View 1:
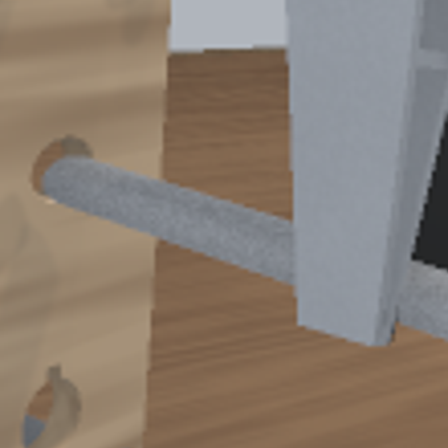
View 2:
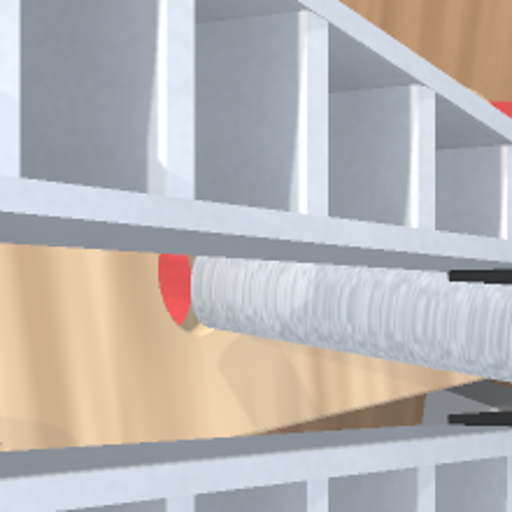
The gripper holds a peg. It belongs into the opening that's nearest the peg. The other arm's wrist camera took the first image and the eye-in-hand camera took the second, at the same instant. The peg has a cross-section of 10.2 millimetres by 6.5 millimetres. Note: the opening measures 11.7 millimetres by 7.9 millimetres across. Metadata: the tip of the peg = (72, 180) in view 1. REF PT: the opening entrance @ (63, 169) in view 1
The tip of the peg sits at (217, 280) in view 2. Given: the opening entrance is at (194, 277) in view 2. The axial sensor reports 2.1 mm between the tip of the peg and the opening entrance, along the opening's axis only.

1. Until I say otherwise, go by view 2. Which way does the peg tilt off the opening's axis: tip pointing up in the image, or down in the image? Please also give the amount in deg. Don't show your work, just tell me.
Up, 8°

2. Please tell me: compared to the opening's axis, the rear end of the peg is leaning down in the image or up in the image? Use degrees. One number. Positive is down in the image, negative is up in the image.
8

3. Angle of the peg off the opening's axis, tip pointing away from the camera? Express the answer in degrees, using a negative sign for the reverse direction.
-1

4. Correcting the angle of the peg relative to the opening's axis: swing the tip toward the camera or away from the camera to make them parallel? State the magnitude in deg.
Away, 1°

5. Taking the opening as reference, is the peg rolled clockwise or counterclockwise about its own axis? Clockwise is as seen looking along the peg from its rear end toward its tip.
Clockwise

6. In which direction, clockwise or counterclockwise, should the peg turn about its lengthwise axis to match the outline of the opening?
Counterclockwise

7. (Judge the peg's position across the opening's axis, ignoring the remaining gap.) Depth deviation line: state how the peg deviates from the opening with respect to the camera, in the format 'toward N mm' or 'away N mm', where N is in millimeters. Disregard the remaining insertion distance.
away 1.0 mm

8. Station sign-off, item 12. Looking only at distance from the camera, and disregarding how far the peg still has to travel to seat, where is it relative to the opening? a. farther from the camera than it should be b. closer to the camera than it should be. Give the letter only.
a
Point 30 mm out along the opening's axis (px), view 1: (254, 217)
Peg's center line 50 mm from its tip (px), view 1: (379, 282)
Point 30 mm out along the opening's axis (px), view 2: (419, 271)
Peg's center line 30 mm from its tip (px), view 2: (446, 317)
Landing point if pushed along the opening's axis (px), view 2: (202, 280)
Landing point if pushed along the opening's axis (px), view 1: (60, 177)

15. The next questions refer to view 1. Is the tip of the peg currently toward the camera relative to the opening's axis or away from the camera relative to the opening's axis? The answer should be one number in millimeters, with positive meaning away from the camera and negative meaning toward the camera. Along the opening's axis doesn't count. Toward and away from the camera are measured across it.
-0.1

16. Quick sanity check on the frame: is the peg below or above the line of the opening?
Below

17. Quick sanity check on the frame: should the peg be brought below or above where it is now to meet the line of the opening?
Above
